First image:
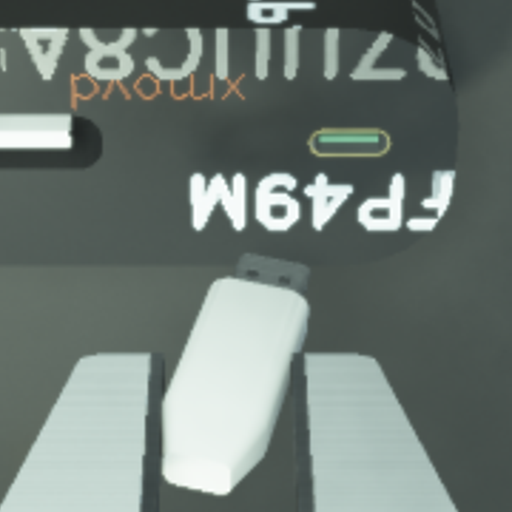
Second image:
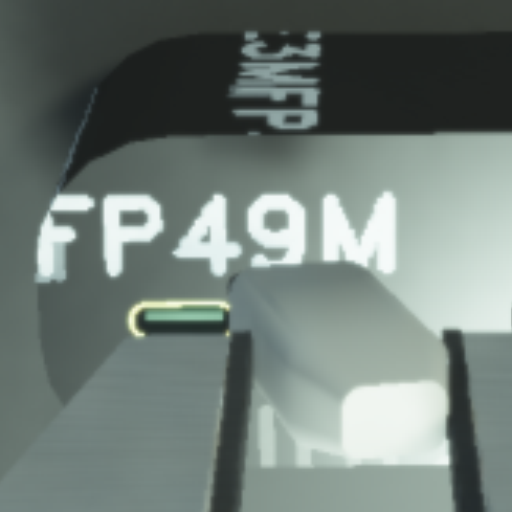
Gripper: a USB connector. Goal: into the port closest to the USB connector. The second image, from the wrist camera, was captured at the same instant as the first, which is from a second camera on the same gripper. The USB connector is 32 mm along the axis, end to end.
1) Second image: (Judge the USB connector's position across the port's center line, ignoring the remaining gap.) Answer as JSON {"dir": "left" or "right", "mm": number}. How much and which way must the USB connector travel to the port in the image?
{"dir": "left", "mm": 7}
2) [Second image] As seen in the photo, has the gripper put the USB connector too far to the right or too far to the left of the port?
It has put it too far to the right.
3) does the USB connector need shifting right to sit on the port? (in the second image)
no
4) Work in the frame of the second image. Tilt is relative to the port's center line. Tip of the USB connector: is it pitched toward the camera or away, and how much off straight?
Away, 10°
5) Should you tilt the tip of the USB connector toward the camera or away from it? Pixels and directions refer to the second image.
toward
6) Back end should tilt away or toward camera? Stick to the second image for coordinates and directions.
away
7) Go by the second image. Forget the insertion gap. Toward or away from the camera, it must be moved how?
Away from the camera
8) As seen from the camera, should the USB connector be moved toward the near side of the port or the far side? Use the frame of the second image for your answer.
far
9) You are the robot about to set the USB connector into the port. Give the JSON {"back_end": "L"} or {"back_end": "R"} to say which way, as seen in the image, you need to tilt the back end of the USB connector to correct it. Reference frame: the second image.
{"back_end": "L"}
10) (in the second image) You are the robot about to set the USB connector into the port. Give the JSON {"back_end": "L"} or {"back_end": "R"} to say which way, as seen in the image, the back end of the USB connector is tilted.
{"back_end": "R"}
